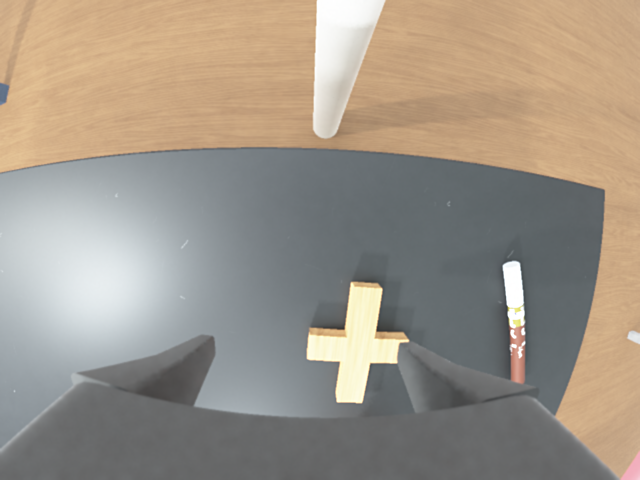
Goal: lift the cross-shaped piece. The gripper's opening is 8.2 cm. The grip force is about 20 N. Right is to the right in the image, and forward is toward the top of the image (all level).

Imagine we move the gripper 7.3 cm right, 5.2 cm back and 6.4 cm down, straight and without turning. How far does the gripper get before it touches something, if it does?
All the way

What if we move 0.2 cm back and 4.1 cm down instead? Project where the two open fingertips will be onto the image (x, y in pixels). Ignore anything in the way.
(236, 316) and (378, 321)

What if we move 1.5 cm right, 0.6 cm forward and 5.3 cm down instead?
(264, 297) and (398, 300)

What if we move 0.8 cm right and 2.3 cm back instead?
(238, 387) and (409, 389)

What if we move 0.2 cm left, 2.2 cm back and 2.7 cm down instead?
(230, 359) and (377, 364)
